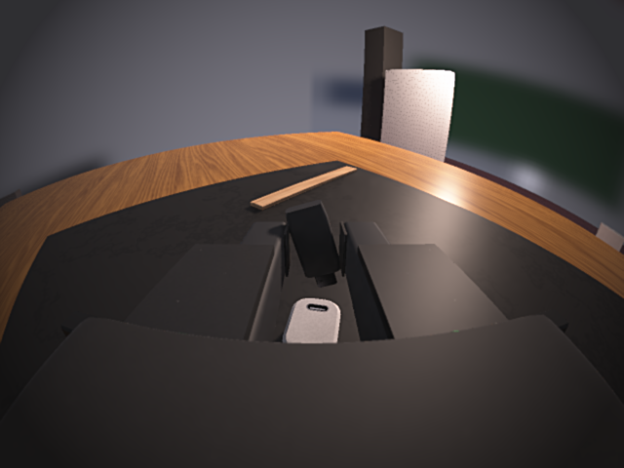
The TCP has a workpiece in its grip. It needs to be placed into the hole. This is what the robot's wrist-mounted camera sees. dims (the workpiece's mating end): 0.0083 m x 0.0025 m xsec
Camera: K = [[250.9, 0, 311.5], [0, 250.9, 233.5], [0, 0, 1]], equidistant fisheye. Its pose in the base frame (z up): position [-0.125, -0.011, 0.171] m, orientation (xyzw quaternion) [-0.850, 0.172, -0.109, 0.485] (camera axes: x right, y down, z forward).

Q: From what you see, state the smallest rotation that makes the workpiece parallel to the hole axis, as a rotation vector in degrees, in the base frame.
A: [13, 13, 0]

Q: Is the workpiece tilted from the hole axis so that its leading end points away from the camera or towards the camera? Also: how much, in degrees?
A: towards, 5°

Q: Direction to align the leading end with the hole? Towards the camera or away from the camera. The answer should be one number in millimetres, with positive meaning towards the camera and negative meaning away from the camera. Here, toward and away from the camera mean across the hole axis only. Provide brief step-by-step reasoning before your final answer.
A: Leading end at (327,284), hole at (317,307)
Gap along the axis ≈ 12.4 mm
Pushed straight in, it lands at (326,305)
Its miss has a component of 2.9 px away from the camera
Scale that way ≈ 1.63 px/mm
Offset = 2.9 / 1.63 = 1.8 mm
Answer: 1.8

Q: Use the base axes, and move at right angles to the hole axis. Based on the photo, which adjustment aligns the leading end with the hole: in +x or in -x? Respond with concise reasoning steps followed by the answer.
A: Move right ≈ -3.6 mm, along [0.88, -0.47, 0.00]
Move away from the camera ≈ -1.8 mm, along [0.47, 0.88, 0.00]
x: -3.6 × 0.88 + -1.8 × 0.47 = -4.0 mm
Answer: -x

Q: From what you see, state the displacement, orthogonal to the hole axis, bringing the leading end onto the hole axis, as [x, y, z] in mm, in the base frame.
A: [-4.0, 0.1, 0.0]

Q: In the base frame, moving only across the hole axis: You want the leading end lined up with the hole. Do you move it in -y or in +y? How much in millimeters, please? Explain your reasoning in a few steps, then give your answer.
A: Move right ≈ -3.6 mm, along [0.88, -0.47, 0.00]
Move away from the camera ≈ -1.8 mm, along [0.47, 0.88, 0.00]
y: -3.6 × -0.47 + -1.8 × 0.88 = 0.1 mm
Answer: +y, 0.1 mm

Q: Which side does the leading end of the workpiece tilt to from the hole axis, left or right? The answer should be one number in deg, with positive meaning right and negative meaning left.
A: 18

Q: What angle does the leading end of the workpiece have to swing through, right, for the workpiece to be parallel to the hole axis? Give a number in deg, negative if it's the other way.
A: -18

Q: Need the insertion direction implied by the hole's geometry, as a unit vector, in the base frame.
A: [0.00, 0.00, -1.00]

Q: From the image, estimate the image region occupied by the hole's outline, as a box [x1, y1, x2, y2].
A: [307, 304, 327, 311]

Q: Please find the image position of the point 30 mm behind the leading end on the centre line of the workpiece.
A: (306,218)

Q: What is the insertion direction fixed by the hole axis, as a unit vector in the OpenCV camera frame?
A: [-0.02, 0.86, 0.50]

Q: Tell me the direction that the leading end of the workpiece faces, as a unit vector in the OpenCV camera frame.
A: [0.28, 0.88, 0.39]
